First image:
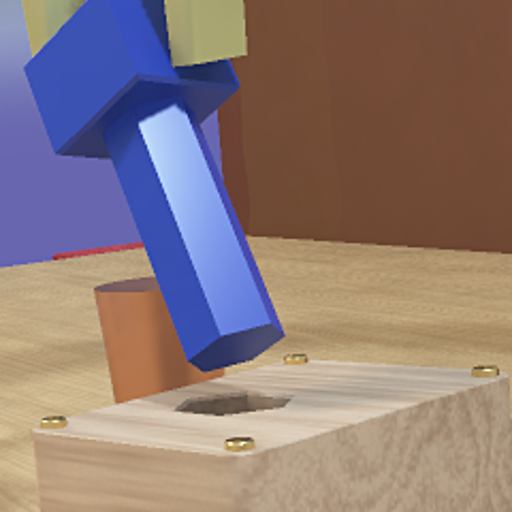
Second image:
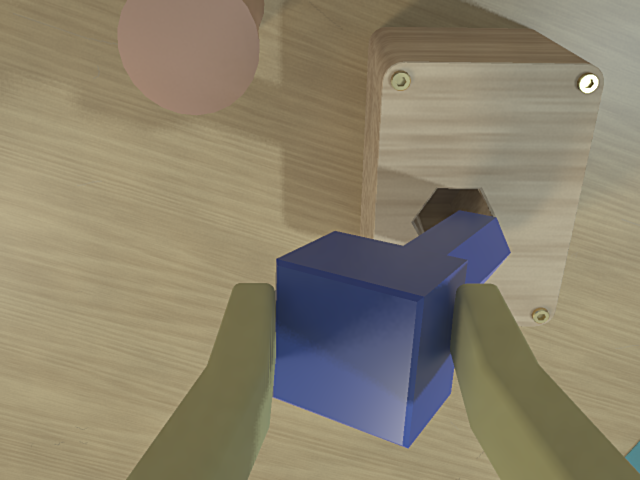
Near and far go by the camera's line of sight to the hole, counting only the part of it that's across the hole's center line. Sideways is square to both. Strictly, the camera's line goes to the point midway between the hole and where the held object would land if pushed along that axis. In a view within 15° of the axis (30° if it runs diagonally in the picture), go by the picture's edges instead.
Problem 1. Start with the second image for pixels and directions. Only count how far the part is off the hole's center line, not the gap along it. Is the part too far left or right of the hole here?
right

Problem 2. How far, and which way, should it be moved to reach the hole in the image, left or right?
2.6 mm left

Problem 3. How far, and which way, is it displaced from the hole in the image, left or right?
2.6 mm right

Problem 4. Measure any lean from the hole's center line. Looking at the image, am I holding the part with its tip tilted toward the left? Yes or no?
No

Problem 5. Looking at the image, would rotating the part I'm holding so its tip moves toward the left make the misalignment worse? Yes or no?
No

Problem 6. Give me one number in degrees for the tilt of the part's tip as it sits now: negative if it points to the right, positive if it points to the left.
-23°

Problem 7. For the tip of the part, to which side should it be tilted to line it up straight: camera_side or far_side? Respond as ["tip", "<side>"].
["tip", "camera_side"]

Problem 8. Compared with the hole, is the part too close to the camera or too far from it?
Too far

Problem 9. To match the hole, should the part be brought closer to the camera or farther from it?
Closer
